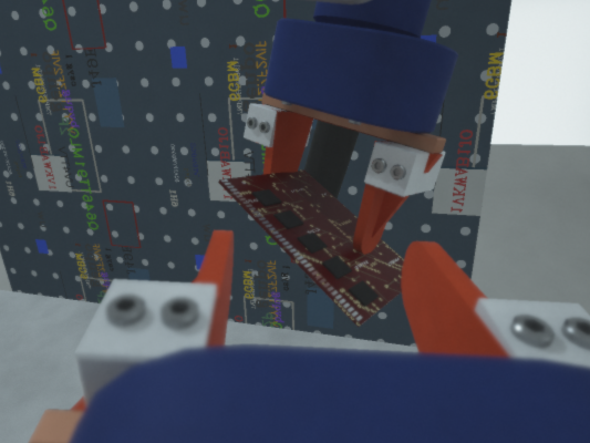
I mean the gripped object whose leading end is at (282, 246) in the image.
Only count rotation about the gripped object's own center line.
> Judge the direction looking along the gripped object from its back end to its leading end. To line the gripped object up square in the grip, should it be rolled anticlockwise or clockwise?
Clockwise
